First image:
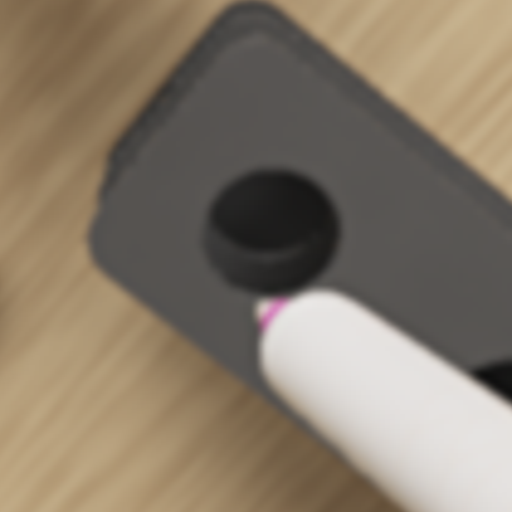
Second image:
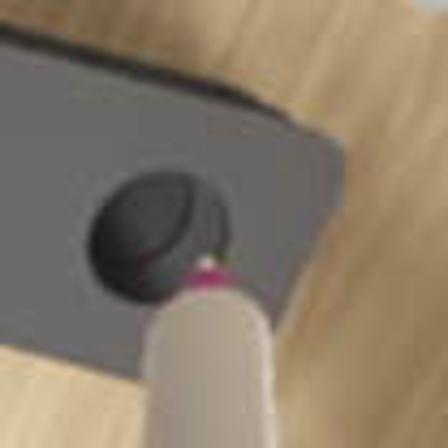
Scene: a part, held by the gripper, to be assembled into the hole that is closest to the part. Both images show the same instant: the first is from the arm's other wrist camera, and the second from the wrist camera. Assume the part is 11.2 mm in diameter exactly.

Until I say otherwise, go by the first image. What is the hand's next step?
Tilt the part's back end 15° left and 4° to the far side, pivoting on its leading end. Move the part 0.19 cm to the near side. Then push it straight in.
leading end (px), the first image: (265, 309)
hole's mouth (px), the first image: (272, 236)
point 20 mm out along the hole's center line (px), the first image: (277, 285)
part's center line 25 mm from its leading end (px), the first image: (336, 365)
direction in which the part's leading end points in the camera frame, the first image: [-0.21, -0.27, 0.94]
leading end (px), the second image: (206, 262)
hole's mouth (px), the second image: (157, 239)
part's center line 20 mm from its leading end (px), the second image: (206, 343)
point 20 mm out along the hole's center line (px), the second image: (194, 279)
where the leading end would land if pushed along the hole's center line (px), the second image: (163, 219)
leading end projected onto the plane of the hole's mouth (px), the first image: (261, 253)
